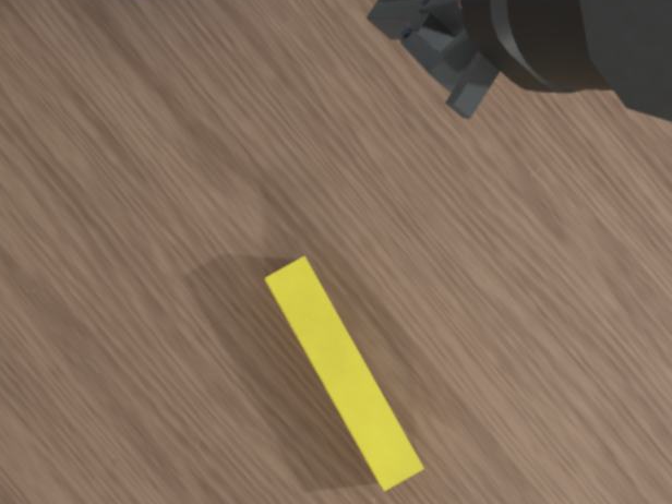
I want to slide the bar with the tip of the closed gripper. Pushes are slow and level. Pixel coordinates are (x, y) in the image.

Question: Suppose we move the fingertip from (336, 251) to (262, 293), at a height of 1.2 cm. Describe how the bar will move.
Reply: It slides, and turns counterclockwise by about 25° (seen from above).
